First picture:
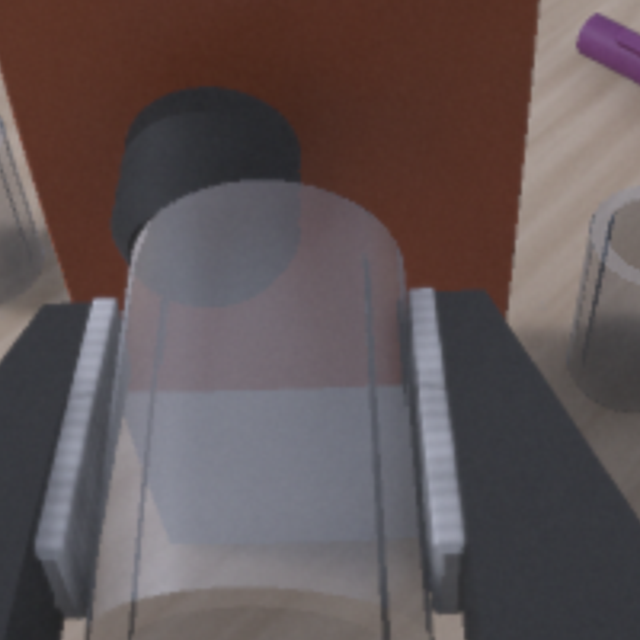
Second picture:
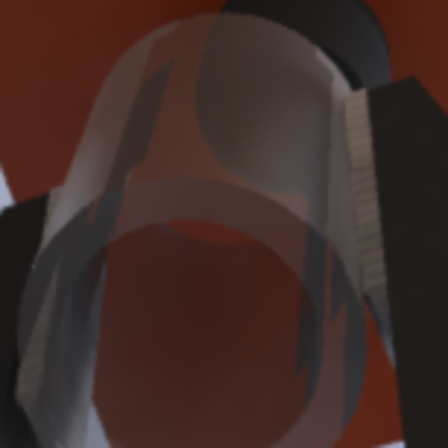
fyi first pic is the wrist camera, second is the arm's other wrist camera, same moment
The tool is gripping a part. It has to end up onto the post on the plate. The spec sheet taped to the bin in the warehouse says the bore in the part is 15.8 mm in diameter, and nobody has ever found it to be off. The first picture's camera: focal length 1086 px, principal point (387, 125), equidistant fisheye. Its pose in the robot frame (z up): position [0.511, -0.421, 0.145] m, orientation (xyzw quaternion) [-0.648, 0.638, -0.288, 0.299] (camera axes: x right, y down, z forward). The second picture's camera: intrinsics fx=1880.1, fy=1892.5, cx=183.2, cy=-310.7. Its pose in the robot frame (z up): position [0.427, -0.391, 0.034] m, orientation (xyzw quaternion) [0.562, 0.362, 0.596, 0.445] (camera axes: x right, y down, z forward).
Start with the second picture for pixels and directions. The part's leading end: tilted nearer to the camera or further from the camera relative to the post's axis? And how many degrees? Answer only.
0°
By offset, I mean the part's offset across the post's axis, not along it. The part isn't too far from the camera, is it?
Yes, it is.
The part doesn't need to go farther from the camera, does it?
No, it doesn't.
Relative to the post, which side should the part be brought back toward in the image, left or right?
Right
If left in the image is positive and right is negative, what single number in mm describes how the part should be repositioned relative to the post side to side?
-4.6 mm
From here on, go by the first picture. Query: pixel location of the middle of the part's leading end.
(267, 276)
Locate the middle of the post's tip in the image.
(202, 259)
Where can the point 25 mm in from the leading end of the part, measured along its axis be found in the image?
(260, 571)
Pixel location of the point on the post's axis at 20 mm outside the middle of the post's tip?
(185, 479)
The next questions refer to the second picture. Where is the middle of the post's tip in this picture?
(291, 114)
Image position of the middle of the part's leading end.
(227, 145)
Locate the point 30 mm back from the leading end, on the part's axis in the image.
(192, 337)
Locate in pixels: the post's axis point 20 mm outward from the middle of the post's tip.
(280, 226)
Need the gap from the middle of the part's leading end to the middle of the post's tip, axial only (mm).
2.0 mm
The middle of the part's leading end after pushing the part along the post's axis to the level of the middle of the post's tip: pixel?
(228, 135)
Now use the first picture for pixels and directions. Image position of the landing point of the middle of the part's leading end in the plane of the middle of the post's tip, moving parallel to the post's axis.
(268, 256)
